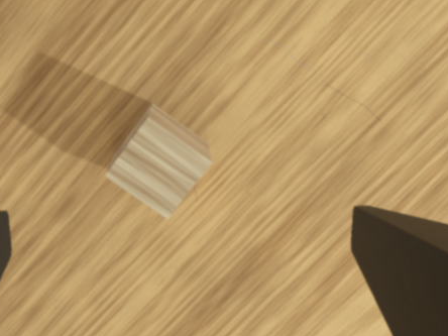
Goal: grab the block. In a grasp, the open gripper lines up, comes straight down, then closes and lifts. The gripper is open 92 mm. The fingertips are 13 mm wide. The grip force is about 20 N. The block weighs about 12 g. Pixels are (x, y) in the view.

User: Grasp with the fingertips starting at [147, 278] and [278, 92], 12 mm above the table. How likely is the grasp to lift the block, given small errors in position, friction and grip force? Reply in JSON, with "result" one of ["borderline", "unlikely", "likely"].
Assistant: {"result": "unlikely"}
